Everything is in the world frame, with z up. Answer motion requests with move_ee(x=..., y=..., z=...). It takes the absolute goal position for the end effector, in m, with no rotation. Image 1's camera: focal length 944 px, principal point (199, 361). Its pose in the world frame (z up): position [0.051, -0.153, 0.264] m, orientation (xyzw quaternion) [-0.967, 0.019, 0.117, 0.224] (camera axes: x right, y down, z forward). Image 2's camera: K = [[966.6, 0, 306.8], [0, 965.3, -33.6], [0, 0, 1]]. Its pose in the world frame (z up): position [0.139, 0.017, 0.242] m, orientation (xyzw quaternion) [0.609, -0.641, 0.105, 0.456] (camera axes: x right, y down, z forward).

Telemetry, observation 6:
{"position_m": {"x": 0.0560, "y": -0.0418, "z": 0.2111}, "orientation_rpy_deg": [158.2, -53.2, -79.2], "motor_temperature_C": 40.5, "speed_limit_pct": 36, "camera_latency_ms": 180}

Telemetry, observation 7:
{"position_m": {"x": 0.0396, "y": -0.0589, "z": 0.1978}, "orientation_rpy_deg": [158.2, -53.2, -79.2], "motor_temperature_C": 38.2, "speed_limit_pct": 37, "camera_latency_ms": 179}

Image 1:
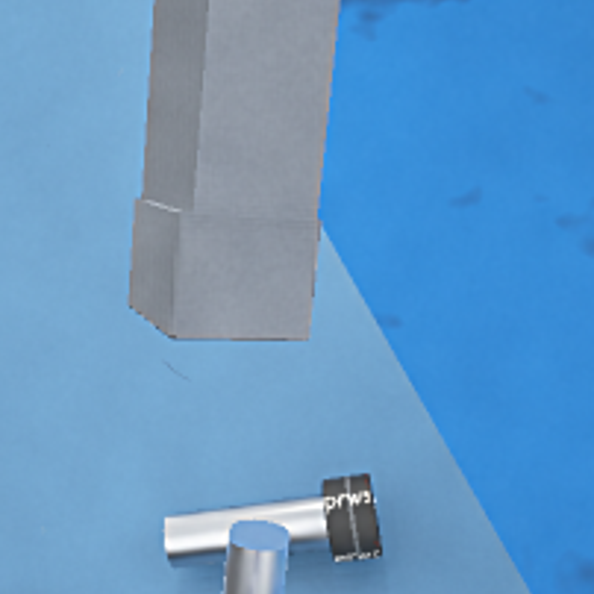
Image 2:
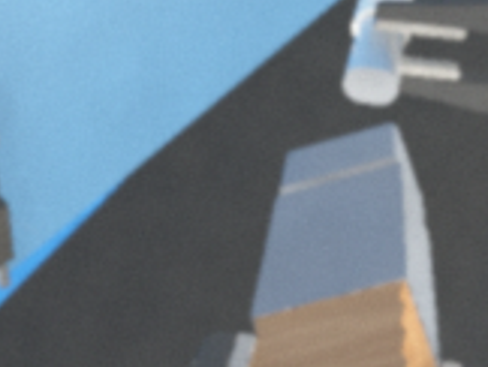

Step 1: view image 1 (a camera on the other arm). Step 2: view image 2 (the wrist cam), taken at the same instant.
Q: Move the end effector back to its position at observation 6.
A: move_ee(x=0.0560, y=-0.0418, z=0.2111)
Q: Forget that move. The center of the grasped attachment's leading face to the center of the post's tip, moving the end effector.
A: move_ee(x=0.0421, y=-0.0809, z=0.1823)
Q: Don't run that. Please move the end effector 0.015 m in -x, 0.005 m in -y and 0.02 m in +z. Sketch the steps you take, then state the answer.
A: Now at {"x": 0.0396, "y": -0.0589, "z": 0.1978}
Move by {"x": -0.0150, "y": -0.0050, "z": 0.0200}
x: 0.0396 - 0.0150 = 0.0246
y: -0.0589 - 0.0050 = -0.0639
z: 0.1978 + 0.0200 = 0.2178
Answer: move_ee(x=0.0246, y=-0.0639, z=0.2178)
